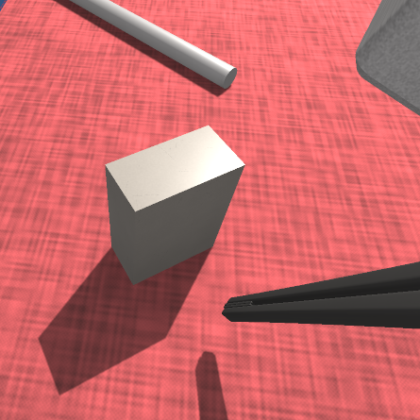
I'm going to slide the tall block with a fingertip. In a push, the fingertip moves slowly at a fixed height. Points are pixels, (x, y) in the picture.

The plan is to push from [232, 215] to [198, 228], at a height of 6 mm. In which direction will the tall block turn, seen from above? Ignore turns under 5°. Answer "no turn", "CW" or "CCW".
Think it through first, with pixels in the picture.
In the picture, it goes mostly left.
The center of mass is at [167, 212]. Projected to the push's height, it's at [162, 241].
The push's line passes through the center of mass.
Pushing left, through the center of mass, slides it with almost no turn.
Answer: no turn
